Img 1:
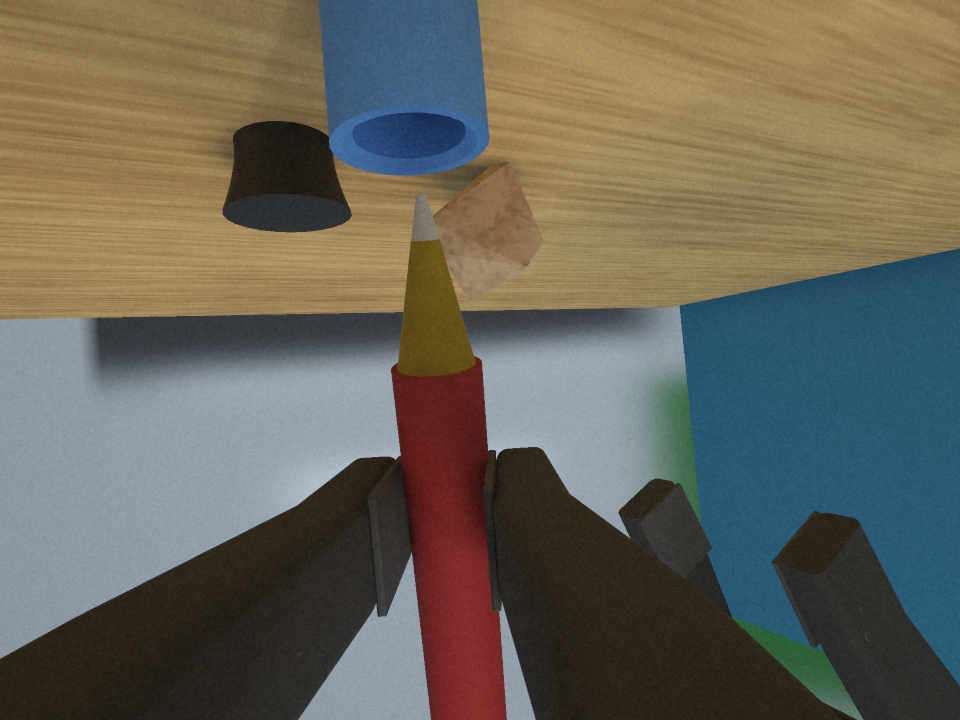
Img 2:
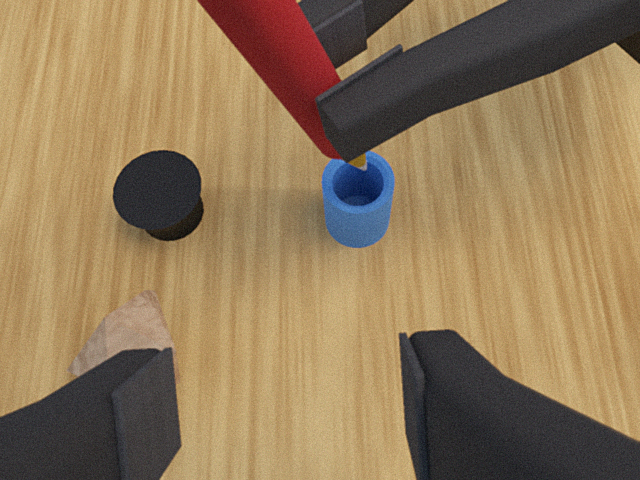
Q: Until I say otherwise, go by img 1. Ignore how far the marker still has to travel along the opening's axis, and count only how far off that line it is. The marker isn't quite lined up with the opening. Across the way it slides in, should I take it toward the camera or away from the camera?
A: away
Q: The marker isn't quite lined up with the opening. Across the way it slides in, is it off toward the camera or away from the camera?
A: toward
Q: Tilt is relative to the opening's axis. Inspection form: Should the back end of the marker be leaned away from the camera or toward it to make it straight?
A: The back end should be leaned 17° toward the camera.
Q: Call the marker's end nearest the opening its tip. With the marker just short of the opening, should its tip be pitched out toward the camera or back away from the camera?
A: Back away from the camera
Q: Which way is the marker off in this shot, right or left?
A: It's off to the right.
